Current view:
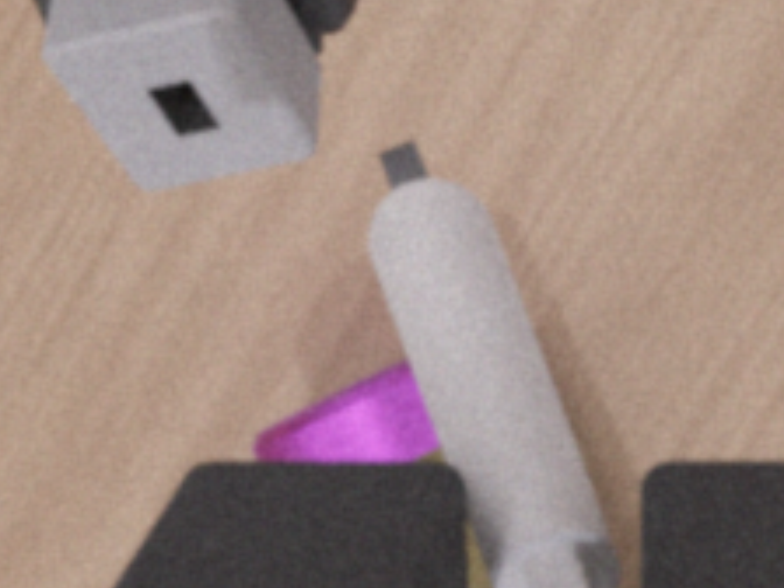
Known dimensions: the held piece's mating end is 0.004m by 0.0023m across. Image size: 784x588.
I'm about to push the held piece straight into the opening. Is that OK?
Not yet. Tilt the held piece's tail end 14° left and 8° to the far side, pivoting on its leading end. Turn it 3° counterclockwise, as seen from its tail end. Shift the held piece 13 mm left and 3 mm to the far side. Then slide it straight in.
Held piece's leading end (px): [405, 166]
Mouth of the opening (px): [184, 109]
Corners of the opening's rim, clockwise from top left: [147, 90], [189, 80], [219, 127], [178, 136]
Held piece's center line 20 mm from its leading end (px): [500, 423]
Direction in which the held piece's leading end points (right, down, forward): [-0.33, -0.69, 0.65]
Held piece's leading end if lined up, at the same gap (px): [174, 183]
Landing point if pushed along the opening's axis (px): [406, 93]
